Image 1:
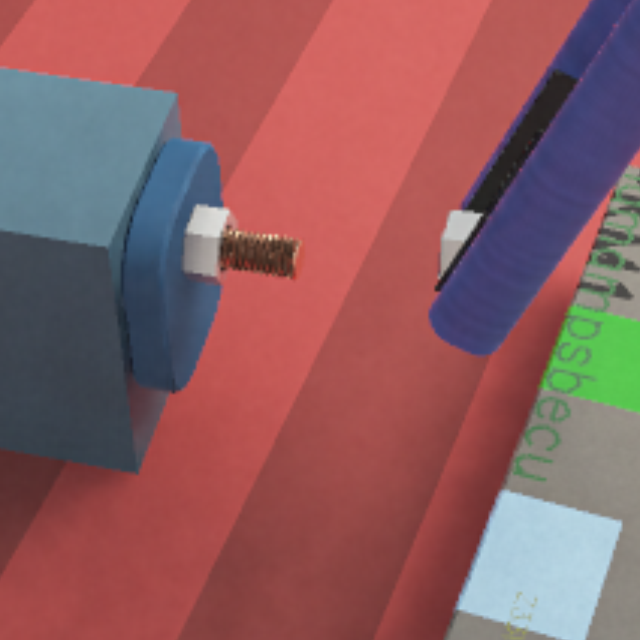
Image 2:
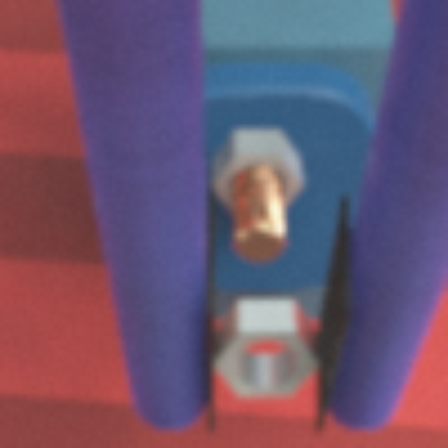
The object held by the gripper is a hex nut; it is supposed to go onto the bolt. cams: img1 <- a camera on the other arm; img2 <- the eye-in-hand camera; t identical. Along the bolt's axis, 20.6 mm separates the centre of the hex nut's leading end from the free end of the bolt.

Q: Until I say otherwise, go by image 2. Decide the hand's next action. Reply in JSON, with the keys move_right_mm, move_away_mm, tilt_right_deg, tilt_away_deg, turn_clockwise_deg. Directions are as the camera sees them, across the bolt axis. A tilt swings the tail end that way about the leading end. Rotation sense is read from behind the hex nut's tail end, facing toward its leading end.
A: {"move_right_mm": -0.2, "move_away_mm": 6.8, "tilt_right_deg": 0, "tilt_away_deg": 2, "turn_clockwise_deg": 0}
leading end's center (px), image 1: (446, 249)
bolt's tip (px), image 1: (300, 259)
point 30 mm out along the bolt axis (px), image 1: (514, 294)
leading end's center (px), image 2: (265, 331)
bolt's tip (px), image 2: (259, 245)
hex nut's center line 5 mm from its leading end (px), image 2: (266, 364)
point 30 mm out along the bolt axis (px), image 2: (267, 439)
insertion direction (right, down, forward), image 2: [-0.01, -0.80, 0.60]
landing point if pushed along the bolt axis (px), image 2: (260, 201)
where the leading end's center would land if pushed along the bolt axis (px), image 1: (297, 226)
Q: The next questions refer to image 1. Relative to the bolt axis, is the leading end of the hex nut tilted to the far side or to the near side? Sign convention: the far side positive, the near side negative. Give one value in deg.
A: 2.0
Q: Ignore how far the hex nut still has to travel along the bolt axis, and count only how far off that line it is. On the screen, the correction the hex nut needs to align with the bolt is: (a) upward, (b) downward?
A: (b) downward
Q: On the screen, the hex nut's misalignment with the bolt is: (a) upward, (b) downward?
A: (a) upward
